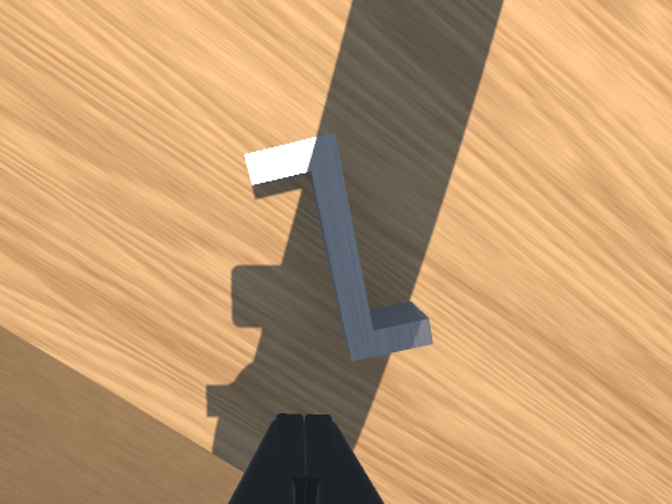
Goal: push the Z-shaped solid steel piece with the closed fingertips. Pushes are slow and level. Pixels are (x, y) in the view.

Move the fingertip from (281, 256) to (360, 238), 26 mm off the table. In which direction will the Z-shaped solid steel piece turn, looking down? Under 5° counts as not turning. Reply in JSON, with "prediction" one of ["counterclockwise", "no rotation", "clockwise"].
{"prediction": "clockwise"}
